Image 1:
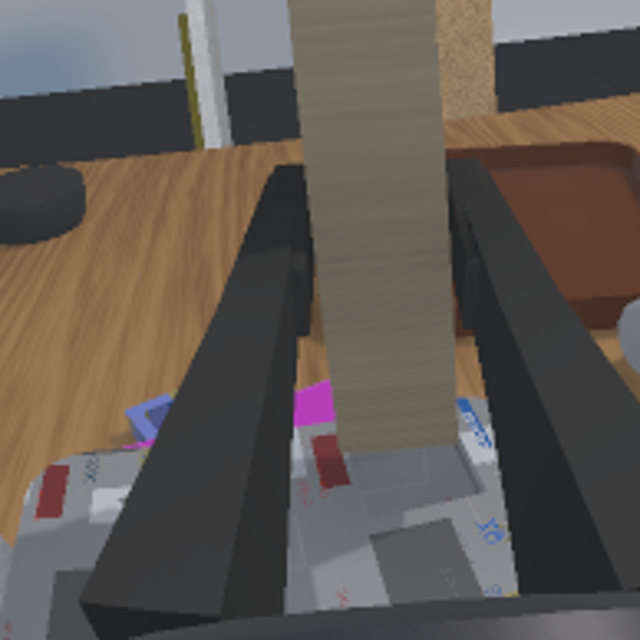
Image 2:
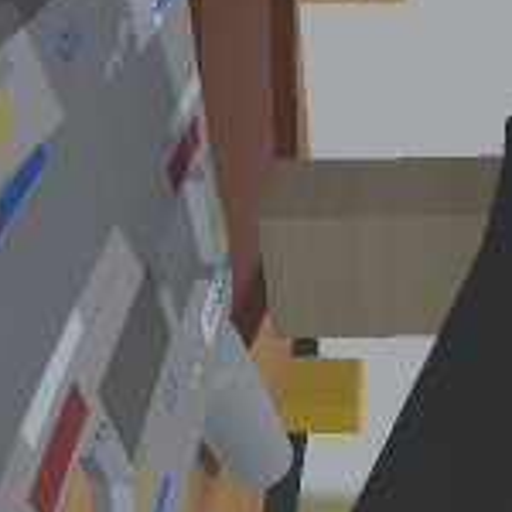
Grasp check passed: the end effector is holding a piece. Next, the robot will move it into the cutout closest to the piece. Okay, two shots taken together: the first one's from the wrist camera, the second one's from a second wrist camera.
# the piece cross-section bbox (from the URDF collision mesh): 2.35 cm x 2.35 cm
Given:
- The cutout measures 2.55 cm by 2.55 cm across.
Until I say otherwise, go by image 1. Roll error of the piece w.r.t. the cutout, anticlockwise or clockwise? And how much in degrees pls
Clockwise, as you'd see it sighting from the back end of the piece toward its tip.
10.9° clockwise
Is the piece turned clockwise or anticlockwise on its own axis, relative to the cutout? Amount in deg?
10.9° clockwise
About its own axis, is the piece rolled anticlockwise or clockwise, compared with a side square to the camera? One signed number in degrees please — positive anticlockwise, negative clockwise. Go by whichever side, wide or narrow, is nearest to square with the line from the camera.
0.0
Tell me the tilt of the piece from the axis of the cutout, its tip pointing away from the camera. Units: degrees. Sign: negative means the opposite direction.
-3.0
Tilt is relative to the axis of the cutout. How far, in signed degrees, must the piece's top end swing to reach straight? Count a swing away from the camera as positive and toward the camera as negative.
-3.0°
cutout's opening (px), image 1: (413, 467)
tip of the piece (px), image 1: (396, 415)
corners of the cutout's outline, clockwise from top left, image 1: (346, 443), (452, 421), (487, 491), (369, 518)
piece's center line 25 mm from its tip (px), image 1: (388, 316)
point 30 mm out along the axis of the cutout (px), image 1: (407, 363)
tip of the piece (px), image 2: (274, 245)
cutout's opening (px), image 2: (191, 256)
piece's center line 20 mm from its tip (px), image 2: (386, 244)
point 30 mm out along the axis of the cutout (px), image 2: (352, 262)
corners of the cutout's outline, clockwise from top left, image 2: (196, 160), (218, 262), (189, 355), (158, 248)
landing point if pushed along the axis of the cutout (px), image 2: (189, 242)
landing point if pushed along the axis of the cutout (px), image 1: (400, 468)
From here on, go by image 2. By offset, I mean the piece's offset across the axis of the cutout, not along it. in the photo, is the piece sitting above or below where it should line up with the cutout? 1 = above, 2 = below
1
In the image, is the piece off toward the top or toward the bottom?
Top
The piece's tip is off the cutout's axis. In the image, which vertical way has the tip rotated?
Down
